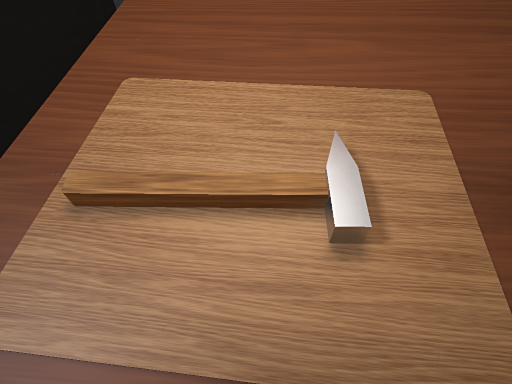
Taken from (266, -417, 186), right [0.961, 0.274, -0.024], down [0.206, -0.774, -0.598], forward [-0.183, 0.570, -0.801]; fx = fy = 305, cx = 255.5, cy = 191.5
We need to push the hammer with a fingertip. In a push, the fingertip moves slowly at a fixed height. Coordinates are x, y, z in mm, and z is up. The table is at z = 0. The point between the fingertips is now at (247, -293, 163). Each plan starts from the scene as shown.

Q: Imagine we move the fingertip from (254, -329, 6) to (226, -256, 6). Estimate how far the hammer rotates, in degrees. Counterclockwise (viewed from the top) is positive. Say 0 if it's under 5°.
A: -48

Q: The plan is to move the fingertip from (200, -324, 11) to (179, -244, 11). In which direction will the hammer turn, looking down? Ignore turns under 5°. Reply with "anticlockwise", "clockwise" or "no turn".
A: clockwise

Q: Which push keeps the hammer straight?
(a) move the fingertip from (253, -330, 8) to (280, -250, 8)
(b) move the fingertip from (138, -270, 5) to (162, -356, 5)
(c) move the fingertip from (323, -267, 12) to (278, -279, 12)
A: (c)

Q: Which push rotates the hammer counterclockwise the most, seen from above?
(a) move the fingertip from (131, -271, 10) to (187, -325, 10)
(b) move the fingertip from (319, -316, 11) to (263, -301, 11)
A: (a)
